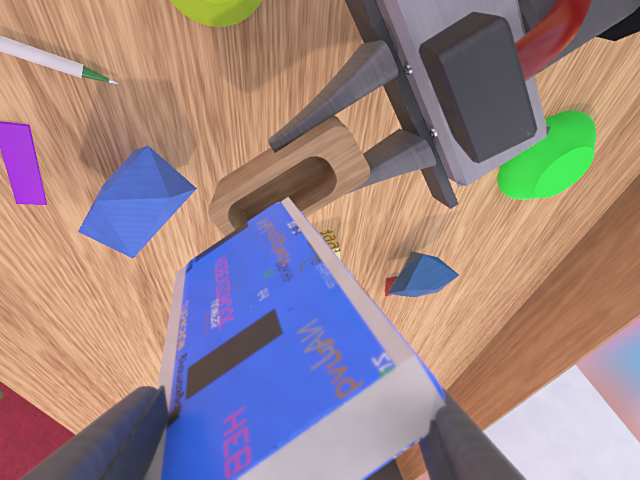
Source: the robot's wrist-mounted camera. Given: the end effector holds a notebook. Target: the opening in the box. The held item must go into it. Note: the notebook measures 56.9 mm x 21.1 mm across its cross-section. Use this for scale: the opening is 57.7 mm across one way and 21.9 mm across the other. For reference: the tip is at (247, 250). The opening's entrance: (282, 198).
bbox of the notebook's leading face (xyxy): [184, 201, 306, 296]
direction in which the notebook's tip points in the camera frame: [-0.28, -0.36, 0.89]
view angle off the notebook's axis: 23°
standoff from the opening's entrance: 29.6 mm
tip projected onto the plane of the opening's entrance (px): (250, 220)
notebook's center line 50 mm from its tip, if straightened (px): (238, 331)

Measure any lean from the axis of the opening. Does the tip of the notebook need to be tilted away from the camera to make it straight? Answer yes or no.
no

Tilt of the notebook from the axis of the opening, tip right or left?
left

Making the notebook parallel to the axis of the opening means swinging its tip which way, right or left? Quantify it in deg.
right, 9°

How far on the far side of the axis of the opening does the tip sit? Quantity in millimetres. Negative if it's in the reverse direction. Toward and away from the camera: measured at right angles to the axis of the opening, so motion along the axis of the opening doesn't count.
12.4

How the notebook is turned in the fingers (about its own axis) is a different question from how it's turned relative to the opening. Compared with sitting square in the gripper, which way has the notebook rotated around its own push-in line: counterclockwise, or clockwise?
It has rotated counterclockwise, by 30 degrees.

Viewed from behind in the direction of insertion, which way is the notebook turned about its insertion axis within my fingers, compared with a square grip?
Anticlockwise

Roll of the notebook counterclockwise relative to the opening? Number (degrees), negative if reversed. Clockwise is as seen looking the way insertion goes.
-1

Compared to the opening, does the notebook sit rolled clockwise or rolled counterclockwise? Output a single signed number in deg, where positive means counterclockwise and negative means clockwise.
-1
